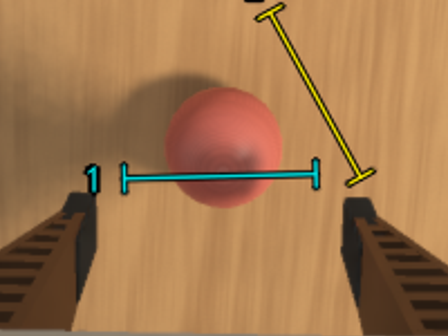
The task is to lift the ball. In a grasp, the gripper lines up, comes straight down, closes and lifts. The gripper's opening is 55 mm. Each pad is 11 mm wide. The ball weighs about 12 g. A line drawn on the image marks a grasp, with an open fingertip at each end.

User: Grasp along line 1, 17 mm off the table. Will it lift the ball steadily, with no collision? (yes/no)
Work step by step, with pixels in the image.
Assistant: Open fingertips: (124, 178) and (315, 173)
Way in: clear.
The fingers overlap it by 16 mm from their tips.
Width at the pads: 32 mm
Once gripped, the pads press on it about 10° from head-on.
Weight: about 12 g
Center of mass: (223, 146), 9 mm horizontally from the middle of where it's gripped
The pads can hold that.
Answer: yes
